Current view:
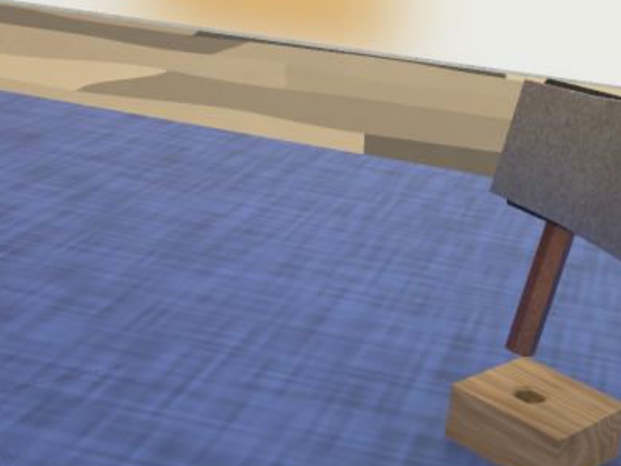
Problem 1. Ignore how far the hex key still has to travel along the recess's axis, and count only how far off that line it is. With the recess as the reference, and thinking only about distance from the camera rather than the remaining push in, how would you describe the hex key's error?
Further from the camera than the target
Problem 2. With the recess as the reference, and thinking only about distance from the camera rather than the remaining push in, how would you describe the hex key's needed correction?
Closer to the camera
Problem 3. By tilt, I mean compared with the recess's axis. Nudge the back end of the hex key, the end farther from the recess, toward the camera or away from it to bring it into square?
Toward the camera
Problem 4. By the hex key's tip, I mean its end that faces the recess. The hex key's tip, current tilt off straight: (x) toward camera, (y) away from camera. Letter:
x
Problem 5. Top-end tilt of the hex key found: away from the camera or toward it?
The top end is tilted 12° away from the camera.
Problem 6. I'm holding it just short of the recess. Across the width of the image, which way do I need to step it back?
To the right.
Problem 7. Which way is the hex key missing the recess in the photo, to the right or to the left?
It's missing it to the left.
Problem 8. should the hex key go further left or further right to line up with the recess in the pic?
further right
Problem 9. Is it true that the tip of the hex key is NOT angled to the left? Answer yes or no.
no
